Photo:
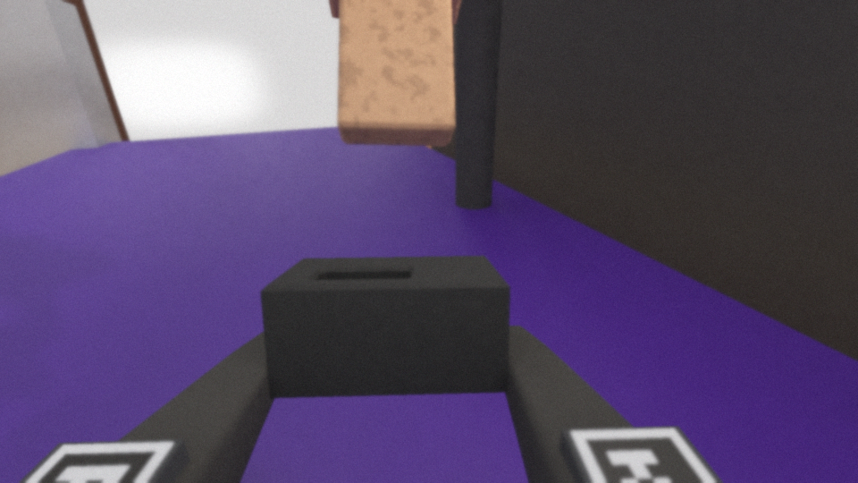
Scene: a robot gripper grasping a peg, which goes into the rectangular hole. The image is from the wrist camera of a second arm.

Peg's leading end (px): [396, 137]
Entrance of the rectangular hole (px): [363, 272]
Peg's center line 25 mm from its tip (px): [395, 12]
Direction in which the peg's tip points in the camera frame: [0.02, 0.99, -0.15]
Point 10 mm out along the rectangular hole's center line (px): [362, 228]
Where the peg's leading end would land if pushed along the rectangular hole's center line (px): [400, 287]

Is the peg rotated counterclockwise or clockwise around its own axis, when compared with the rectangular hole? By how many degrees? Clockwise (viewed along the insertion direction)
Counterclockwise, 4.3 degrees

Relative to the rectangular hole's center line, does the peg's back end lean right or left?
Right

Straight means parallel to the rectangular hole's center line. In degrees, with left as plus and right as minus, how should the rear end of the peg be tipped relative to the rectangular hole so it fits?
+1.9°

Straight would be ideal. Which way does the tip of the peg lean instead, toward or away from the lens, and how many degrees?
Toward the lens, 18.6°

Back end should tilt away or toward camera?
toward

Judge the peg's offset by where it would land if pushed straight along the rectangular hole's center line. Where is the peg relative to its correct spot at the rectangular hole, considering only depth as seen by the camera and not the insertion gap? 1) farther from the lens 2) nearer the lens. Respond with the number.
2

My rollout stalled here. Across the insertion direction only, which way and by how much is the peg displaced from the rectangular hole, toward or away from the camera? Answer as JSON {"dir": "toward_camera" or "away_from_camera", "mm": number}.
{"dir": "toward_camera", "mm": 12.5}
